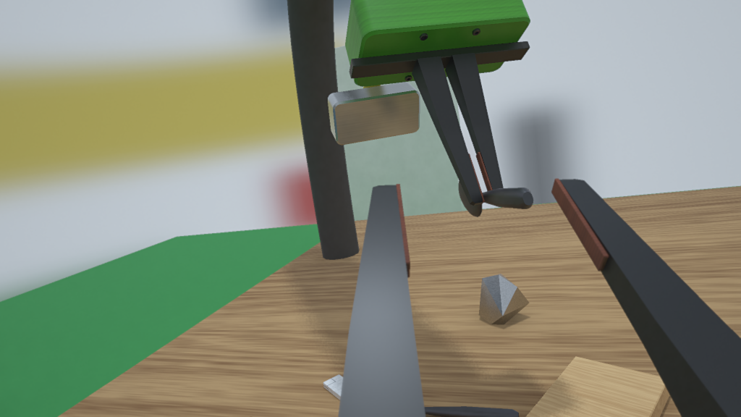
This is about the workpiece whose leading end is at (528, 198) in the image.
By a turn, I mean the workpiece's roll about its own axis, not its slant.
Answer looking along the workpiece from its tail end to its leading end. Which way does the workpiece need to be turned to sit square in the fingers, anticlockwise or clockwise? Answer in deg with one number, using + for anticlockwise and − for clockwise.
10

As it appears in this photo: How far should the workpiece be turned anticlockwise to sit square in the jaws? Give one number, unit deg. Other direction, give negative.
-10

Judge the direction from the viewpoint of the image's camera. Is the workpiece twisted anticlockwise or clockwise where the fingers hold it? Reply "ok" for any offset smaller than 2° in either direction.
anticlockwise

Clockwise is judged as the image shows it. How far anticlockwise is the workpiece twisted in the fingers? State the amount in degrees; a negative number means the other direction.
10
